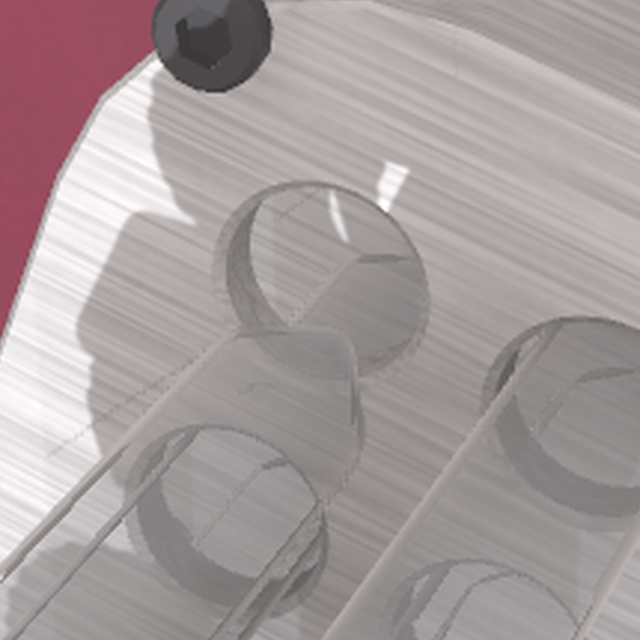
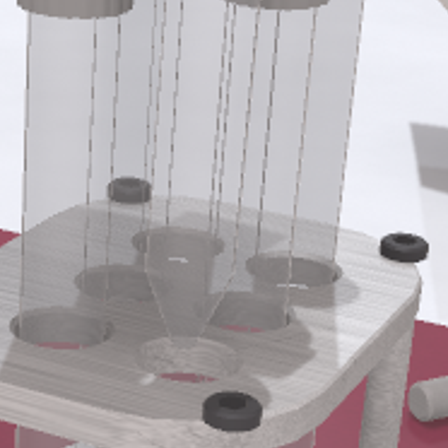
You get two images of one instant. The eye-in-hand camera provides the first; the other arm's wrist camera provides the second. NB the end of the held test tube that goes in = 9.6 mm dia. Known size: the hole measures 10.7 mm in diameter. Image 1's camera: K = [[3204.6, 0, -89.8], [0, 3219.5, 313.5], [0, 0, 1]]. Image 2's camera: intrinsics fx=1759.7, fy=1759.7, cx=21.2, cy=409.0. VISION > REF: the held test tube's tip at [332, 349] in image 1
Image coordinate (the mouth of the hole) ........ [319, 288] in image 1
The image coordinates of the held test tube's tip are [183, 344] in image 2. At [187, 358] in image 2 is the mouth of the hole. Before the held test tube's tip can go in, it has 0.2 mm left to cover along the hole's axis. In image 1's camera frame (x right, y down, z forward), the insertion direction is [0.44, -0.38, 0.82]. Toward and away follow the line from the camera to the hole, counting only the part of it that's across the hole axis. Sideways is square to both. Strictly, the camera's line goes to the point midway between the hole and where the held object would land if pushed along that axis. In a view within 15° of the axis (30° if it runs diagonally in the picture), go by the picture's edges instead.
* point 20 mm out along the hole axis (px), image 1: [175, 450]
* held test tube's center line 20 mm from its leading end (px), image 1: [186, 517]
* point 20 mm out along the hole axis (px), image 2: [201, 182]
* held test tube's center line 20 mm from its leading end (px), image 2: [198, 170]
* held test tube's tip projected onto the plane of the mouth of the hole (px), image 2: [183, 346]
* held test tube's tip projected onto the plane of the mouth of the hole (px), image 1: [333, 348]

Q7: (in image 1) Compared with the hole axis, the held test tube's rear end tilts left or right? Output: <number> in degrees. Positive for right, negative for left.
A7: 0

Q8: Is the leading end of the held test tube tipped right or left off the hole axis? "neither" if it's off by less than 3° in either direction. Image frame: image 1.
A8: neither

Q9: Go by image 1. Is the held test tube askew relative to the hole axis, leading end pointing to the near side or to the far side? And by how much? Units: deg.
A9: 1° to the near side

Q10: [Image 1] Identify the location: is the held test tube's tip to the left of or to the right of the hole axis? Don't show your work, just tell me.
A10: right

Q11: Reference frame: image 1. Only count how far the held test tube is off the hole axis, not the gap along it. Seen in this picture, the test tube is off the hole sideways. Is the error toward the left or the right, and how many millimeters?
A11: Toward the right, 2.5 mm

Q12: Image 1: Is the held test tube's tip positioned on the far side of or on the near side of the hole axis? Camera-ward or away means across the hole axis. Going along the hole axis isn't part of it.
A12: far side
